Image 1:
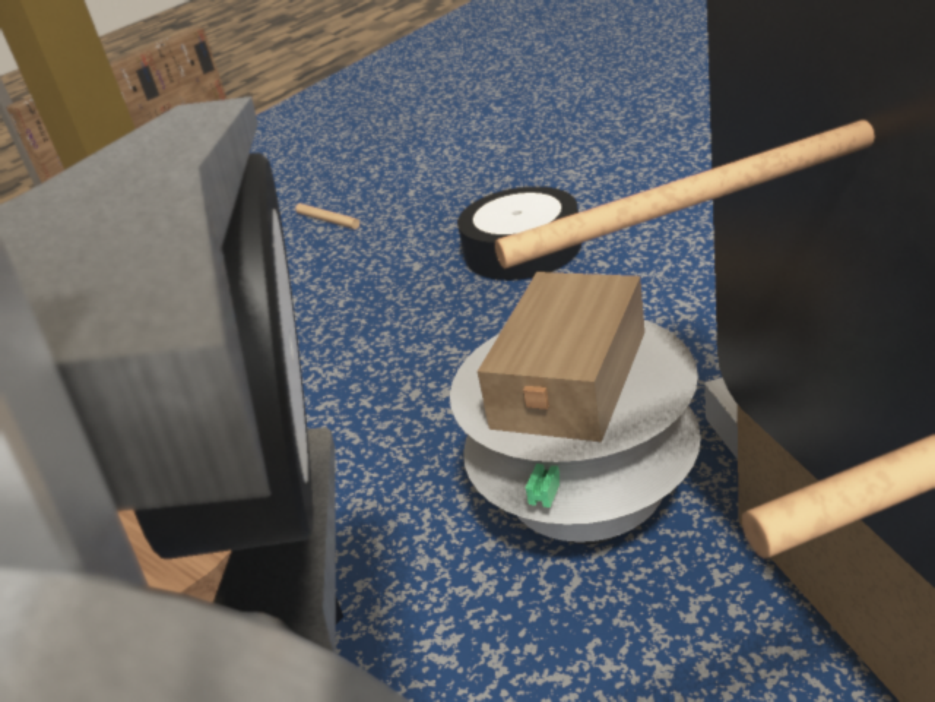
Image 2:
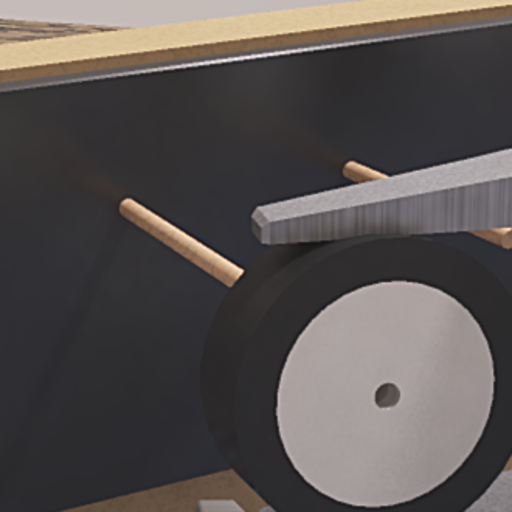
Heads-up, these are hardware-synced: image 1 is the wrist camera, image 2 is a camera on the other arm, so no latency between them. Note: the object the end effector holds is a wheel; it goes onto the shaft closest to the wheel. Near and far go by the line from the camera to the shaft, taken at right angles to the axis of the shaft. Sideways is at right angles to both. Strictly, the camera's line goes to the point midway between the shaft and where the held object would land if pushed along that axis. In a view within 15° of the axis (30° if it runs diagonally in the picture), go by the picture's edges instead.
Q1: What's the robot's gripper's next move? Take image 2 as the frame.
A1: Tilt the wheel's rear end 12.5° further from the camera, pivoting on its leading end. Move the wheel 2.7 mm toward the top of the picture and 1.8 mm nearer to the camera. Then push it straight on.
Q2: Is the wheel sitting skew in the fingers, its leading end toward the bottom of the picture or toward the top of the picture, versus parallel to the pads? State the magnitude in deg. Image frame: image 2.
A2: 5.0° down
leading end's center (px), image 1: (291,346)
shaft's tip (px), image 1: (500,254)
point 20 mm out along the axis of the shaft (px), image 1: (351,303)
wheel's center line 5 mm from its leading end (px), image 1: (250,351)
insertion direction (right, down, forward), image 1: [0.93, -0.32, 0.18]
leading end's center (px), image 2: (339,367)
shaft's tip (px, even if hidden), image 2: (253,290)
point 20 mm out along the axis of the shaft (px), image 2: (313,329)
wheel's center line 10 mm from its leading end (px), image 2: (367,384)
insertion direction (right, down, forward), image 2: [-0.37, -0.35, 0.86]
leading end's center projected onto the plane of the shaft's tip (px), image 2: (251,307)
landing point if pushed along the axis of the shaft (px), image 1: (503,275)
